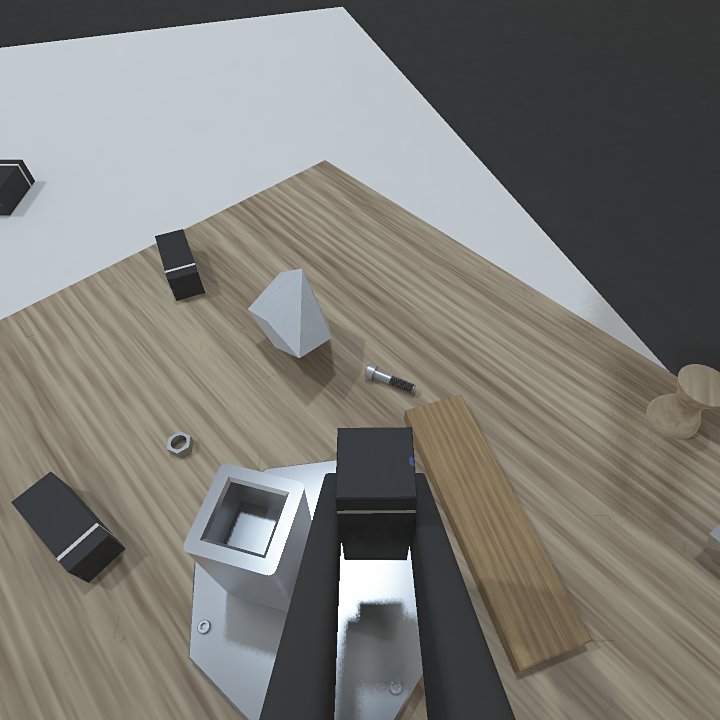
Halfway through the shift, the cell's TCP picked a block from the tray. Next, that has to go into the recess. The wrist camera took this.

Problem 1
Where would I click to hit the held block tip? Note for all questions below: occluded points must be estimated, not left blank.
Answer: (375, 529)
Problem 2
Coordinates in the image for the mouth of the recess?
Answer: (245, 515)
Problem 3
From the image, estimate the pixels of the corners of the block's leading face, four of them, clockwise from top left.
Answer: (345, 501), (403, 500), (406, 560), (344, 561)
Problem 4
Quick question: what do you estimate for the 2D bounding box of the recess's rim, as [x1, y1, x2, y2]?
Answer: [204, 480, 284, 553]
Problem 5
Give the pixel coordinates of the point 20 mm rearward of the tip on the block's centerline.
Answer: (375, 500)
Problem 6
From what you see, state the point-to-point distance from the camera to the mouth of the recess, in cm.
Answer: 14.9 cm
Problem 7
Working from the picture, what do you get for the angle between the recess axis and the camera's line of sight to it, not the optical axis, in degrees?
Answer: 23
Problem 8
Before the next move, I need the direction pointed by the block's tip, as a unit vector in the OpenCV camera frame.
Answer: [0.02, 0.63, 0.78]
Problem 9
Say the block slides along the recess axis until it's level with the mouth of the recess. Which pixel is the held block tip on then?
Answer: (374, 532)
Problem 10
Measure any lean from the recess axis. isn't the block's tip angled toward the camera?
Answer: yes
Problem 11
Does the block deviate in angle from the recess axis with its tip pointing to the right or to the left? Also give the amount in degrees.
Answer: 1° right
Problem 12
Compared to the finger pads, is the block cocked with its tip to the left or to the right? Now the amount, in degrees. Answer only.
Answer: 1° right
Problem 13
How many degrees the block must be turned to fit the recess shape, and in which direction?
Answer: 15° clockwise
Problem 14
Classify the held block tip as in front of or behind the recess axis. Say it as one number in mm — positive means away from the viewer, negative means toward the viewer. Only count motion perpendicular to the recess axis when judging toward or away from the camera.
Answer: -16
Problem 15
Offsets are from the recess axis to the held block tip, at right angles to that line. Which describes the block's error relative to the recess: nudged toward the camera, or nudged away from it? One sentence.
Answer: It's nudged toward the camera.
